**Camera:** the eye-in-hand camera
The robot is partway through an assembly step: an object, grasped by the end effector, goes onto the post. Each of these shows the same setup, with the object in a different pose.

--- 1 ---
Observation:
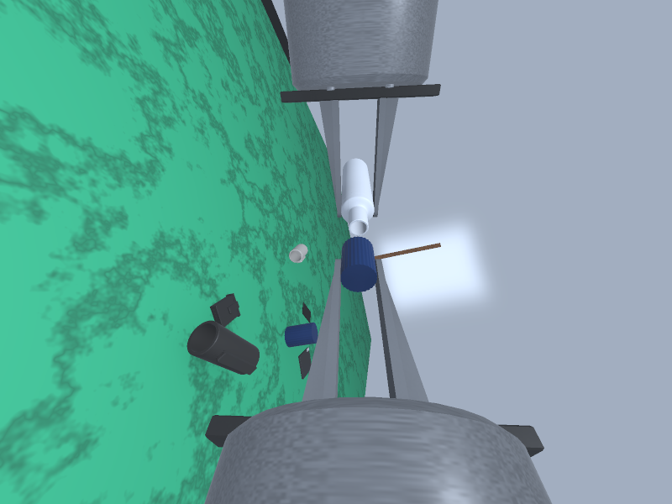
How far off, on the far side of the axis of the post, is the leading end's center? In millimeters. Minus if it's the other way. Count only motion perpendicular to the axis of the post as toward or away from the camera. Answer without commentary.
0.7
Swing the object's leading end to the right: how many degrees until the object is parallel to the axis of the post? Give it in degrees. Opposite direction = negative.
0
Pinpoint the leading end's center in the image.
[357, 249]
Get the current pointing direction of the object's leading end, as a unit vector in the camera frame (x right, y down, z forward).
[0.05, -0.57, 0.82]
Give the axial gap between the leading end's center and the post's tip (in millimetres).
23.2

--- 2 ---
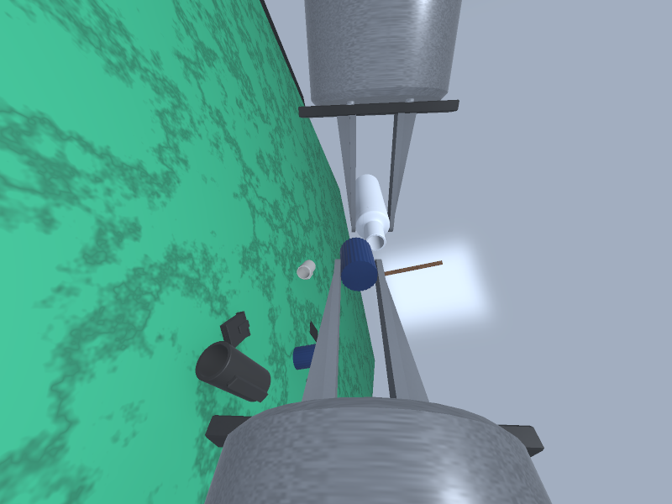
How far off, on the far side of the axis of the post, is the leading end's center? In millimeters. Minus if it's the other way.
-3.4
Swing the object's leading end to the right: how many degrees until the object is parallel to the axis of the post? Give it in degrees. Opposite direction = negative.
4
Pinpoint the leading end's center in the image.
[355, 251]
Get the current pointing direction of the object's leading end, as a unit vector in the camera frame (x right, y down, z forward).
[0.00, -0.49, 0.87]
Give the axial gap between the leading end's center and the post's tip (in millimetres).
12.0

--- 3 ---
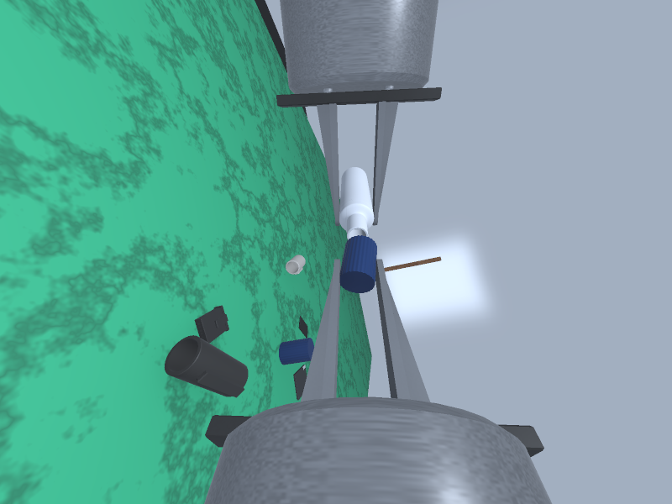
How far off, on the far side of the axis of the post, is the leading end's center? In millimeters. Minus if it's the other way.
0.7
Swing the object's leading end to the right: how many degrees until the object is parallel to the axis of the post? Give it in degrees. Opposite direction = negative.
-8
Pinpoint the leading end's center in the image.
[361, 247]
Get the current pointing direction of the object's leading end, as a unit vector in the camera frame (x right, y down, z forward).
[0.16, -0.71, 0.68]
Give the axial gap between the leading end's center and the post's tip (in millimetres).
12.0

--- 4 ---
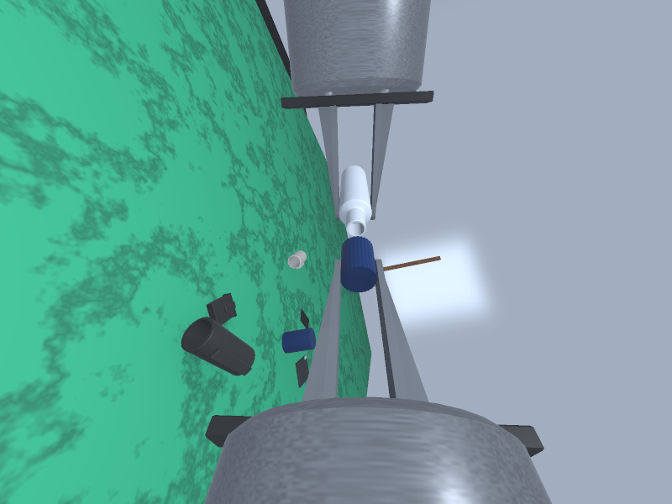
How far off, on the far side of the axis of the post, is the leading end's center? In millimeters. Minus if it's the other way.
0.0
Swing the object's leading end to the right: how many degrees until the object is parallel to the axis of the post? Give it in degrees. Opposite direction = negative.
0
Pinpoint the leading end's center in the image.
[357, 249]
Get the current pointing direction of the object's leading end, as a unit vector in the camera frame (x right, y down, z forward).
[0.04, -0.61, 0.79]
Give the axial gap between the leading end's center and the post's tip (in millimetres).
24.3

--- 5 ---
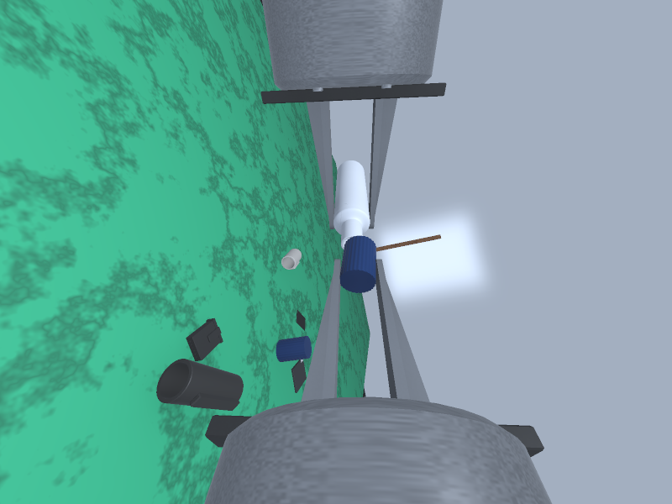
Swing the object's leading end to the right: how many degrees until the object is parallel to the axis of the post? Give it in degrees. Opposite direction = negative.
-5
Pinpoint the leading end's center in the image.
[360, 247]
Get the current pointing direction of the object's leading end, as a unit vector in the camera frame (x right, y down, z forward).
[0.13, -0.69, 0.72]
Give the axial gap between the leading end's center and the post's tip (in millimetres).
2.7

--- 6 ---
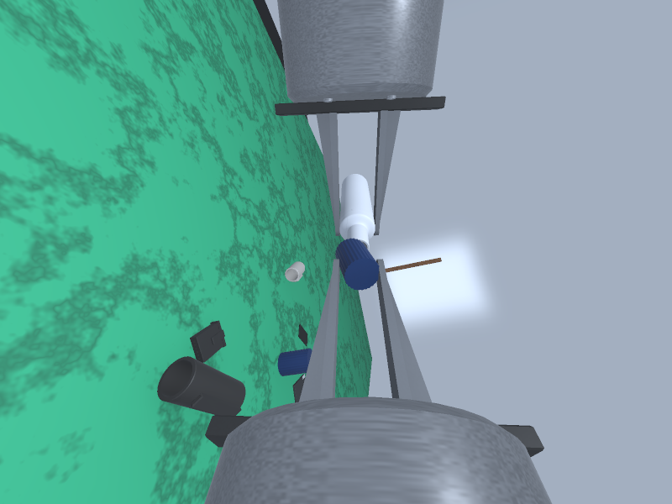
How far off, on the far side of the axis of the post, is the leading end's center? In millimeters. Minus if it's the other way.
1.0
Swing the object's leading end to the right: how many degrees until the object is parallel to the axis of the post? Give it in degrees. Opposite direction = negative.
13
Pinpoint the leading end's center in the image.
[350, 252]
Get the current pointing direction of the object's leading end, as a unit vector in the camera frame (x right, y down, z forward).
[-0.18, -0.42, 0.89]
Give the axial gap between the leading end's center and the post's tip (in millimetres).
3.2

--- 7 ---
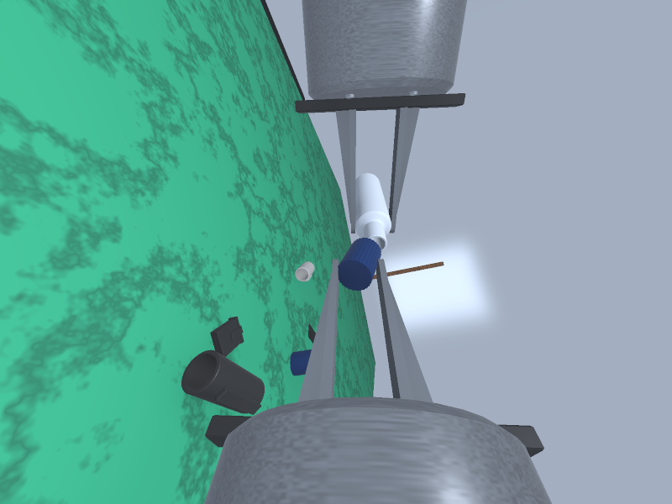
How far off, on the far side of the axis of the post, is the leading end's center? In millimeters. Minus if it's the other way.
1.0
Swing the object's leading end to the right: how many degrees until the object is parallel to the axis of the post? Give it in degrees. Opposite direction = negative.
-15
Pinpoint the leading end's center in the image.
[365, 251]
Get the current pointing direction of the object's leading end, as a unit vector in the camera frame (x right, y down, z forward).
[0.33, -0.47, 0.82]
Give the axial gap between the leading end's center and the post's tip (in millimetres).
5.0
